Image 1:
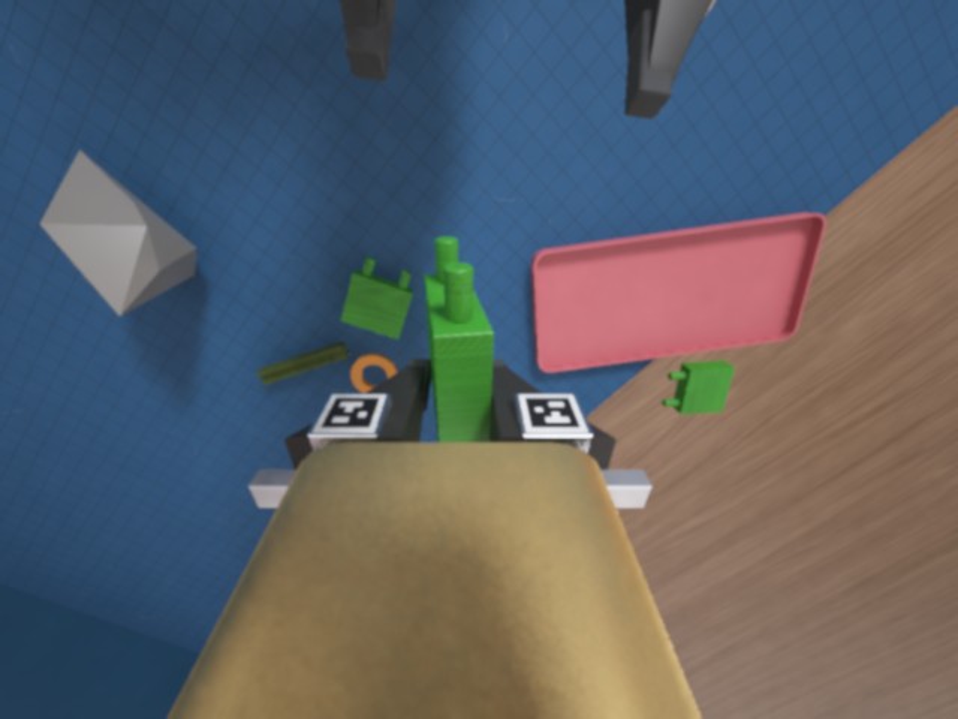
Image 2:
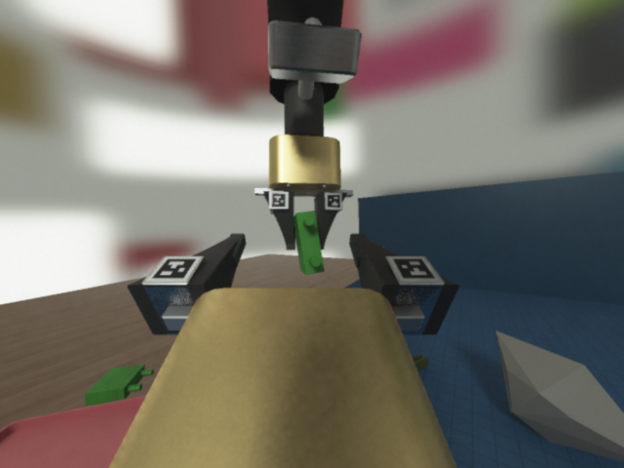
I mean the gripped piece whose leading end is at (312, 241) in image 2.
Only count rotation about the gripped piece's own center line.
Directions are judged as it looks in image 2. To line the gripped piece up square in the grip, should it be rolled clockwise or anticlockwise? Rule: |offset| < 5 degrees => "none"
Clockwise
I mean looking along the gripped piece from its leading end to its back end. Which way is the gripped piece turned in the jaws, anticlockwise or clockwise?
Anticlockwise
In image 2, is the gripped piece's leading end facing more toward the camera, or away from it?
Toward
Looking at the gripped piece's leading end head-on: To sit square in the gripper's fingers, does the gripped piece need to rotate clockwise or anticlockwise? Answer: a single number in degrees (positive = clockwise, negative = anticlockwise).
9
